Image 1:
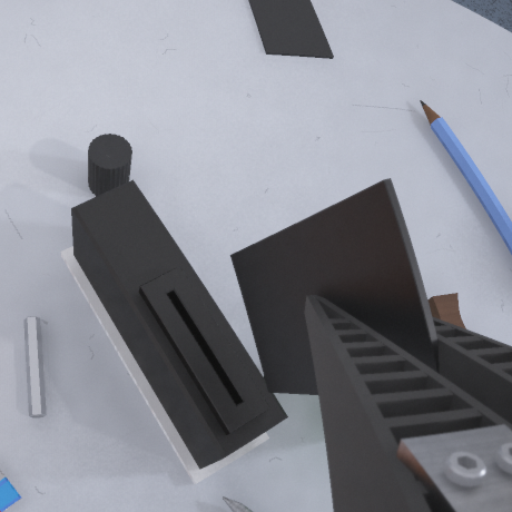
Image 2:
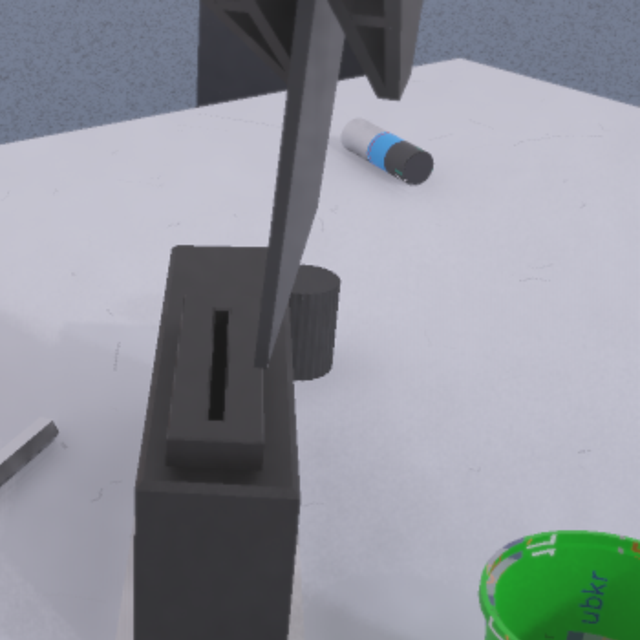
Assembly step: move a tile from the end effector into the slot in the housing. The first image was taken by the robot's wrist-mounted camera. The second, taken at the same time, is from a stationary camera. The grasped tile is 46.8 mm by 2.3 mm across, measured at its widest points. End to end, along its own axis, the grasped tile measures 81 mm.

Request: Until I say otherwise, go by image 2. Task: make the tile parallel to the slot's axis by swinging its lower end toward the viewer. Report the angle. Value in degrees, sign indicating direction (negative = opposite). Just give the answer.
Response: 18

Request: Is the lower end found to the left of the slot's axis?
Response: No

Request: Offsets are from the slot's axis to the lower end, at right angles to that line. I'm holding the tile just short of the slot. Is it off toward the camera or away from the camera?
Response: It's off toward the camera.

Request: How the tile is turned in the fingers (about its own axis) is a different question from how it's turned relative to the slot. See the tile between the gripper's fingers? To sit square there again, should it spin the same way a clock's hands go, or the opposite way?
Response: It should spin the same way as a clock's hands, by 16°.

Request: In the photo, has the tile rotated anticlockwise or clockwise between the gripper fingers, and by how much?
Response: It has rotated 16° anticlockwise between the fingers.

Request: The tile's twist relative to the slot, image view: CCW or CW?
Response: CW

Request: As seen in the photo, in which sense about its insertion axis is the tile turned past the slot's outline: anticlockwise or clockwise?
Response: clockwise
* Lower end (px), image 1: (252, 323)
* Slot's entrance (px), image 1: (204, 345)
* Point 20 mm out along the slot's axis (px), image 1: (216, 327)
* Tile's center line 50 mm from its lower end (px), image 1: (338, 306)
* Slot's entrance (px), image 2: (219, 359)
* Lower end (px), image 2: (287, 282)
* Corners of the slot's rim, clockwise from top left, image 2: (215, 308), (228, 309), (224, 419), (208, 419)
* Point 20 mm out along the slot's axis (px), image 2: (223, 265)
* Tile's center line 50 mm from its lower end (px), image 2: (322, 36)
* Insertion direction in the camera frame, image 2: [0.03, 0.86, 0.52]
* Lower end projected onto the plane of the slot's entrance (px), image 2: (280, 372)
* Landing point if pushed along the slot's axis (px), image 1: (238, 340)

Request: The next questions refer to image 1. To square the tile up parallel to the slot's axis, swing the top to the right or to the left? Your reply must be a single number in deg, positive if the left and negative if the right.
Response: 10
